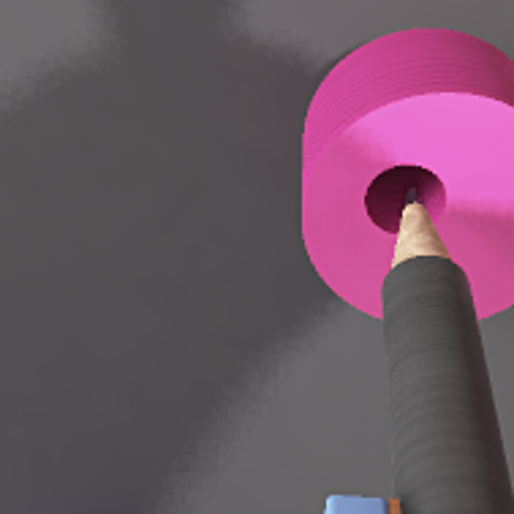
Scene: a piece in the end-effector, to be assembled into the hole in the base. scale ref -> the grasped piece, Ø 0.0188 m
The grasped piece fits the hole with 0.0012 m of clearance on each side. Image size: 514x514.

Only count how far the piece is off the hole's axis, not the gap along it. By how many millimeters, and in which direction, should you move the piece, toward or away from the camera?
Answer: 6.4 mm away from the camera
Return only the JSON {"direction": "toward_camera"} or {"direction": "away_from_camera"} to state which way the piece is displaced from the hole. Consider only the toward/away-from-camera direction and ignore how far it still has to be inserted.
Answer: {"direction": "toward_camera"}
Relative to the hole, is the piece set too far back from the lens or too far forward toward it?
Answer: Too far forward toward the lens, 6.4 mm.
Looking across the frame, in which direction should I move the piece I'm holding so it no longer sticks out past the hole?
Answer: To the left.
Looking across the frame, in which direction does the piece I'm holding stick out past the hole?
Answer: To the right.
